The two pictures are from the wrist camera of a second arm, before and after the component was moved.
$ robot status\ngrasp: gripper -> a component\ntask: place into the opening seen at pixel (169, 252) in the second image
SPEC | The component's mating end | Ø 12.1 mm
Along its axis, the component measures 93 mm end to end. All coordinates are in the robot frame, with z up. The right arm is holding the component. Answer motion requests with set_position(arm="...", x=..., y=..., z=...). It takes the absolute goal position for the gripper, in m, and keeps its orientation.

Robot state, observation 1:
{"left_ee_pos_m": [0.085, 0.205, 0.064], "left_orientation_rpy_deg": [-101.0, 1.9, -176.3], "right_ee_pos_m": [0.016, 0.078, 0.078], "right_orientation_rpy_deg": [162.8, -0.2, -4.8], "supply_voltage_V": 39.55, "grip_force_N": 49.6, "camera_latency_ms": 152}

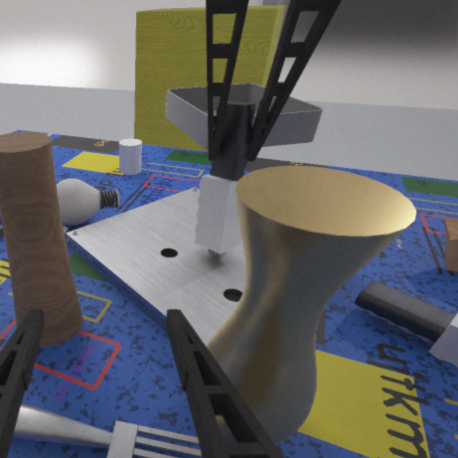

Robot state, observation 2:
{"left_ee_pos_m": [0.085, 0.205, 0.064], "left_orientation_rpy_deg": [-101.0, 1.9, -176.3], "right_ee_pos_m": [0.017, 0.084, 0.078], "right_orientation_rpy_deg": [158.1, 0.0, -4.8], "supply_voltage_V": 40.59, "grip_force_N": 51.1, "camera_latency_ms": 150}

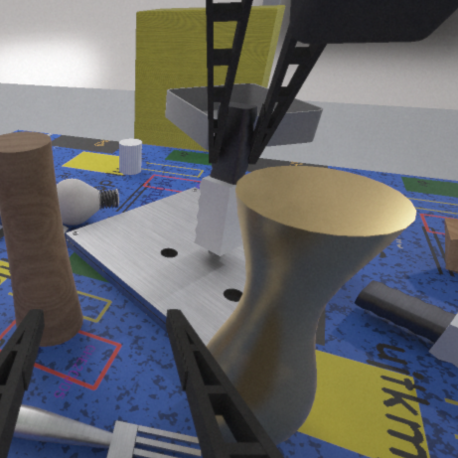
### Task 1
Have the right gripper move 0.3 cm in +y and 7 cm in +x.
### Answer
set_position(arm="right", x=0.087, y=0.087, z=0.078)
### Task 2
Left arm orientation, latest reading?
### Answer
[-101.0, 1.9, -176.3]
